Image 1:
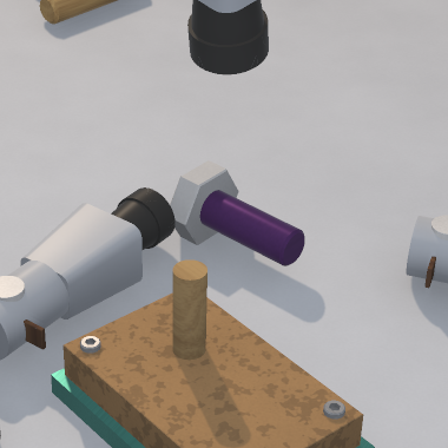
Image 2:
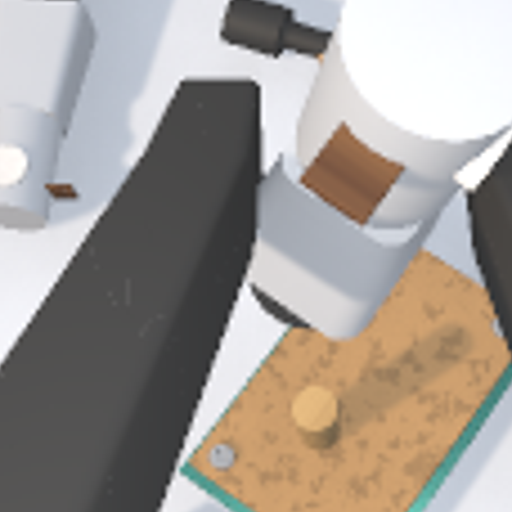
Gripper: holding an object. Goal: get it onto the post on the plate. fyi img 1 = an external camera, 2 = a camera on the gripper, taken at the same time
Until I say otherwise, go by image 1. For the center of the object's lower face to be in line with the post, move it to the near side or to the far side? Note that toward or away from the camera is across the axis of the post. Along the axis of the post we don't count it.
far side
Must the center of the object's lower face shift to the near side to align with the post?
no
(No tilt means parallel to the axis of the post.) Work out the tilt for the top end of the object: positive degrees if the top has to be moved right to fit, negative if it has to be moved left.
+4°
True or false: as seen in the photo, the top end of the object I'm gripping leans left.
True
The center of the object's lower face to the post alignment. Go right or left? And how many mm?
9 mm left
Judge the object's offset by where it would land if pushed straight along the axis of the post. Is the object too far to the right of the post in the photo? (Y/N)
Y
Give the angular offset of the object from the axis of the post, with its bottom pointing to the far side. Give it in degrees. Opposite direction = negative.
11
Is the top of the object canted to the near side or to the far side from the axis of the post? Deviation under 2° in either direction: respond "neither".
near side
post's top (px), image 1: (190, 269)
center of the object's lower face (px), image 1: (229, 50)
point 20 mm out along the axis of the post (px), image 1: (191, 207)
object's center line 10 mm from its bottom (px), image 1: (227, 15)
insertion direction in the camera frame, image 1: [-0.02, 0.80, 0.60]
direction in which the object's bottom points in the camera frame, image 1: [0.06, 0.67, 0.74]
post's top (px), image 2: (314, 408)
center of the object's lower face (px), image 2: (307, 270)
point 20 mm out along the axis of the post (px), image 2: (310, 389)
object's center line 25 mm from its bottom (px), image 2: (337, 221)
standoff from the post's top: 67 mm
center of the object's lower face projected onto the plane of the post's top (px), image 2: (321, 364)
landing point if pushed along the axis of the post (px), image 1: (222, 278)
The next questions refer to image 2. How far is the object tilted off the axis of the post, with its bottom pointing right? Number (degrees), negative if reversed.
-12
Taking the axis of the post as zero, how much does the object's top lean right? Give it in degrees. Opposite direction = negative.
12
